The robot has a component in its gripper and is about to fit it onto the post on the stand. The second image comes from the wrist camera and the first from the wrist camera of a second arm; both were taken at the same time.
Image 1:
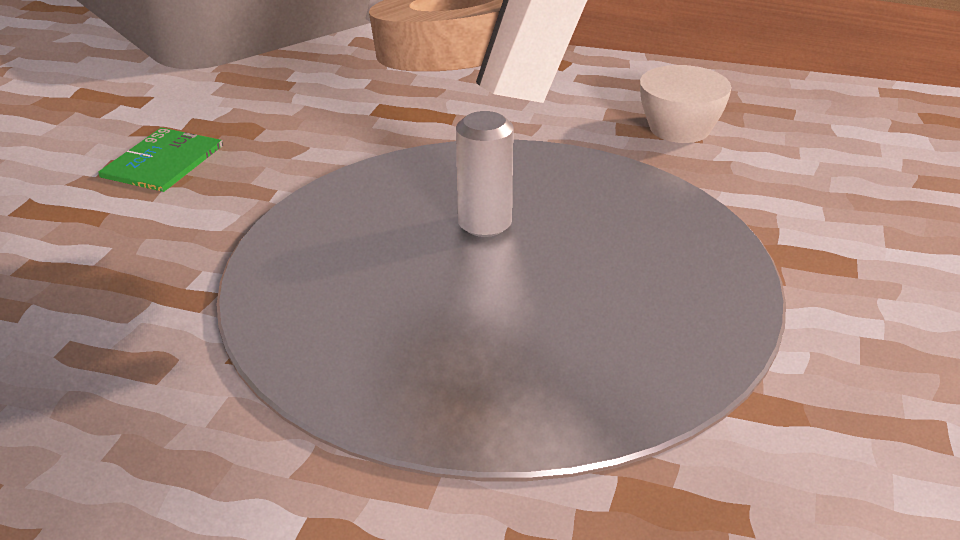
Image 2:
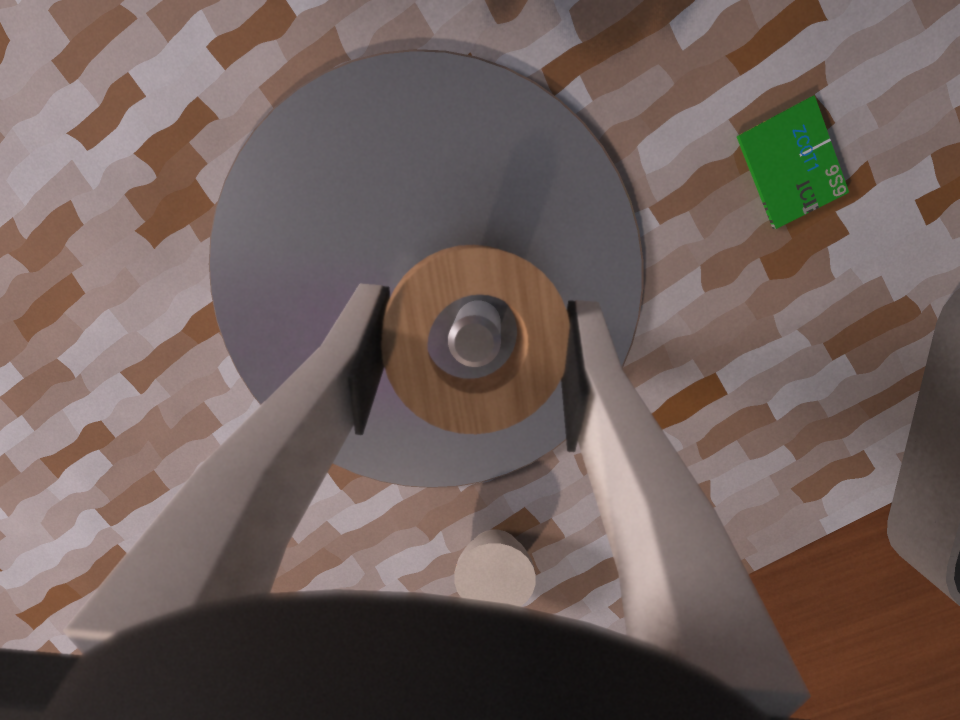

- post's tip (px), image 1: [484, 120]
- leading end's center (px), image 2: [471, 334]
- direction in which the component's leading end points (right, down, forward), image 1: [0.12, 0.89, 0.44]
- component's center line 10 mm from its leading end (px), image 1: [455, 6]
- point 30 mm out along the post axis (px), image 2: [468, 371]
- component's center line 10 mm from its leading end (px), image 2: [477, 343]
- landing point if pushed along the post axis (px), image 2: [475, 317]
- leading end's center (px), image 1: [461, 47]
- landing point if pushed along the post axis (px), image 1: [462, 128]
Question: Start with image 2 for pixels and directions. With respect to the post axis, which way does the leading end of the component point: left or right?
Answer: left
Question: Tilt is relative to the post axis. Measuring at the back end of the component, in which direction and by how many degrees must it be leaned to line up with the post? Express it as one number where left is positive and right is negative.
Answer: +11°
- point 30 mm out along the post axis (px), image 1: [484, 9]
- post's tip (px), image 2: [474, 342]
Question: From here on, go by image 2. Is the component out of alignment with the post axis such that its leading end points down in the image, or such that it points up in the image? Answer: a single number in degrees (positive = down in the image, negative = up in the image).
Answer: -1
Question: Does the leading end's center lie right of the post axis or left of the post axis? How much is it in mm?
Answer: 0 mm
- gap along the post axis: 22 mm
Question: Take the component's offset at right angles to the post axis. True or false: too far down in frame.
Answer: False
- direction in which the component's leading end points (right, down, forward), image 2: [-0.15, -0.26, 0.95]
